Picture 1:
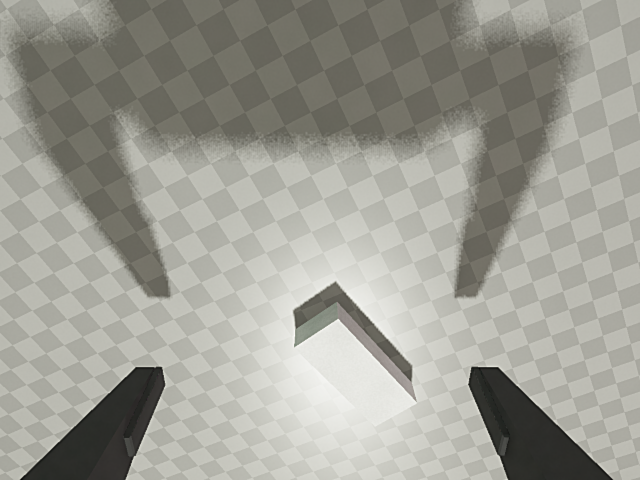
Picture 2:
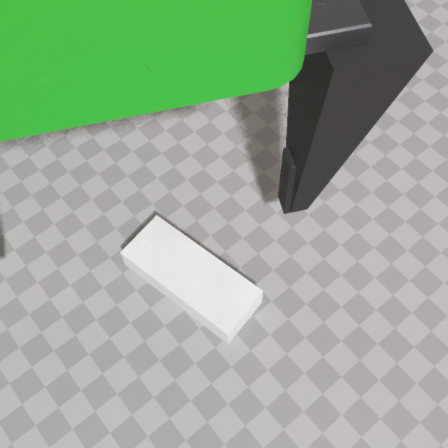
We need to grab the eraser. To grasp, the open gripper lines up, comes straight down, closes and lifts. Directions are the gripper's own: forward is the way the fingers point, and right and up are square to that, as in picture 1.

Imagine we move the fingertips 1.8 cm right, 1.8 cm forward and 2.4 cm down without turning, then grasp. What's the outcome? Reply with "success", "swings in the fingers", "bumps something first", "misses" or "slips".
success
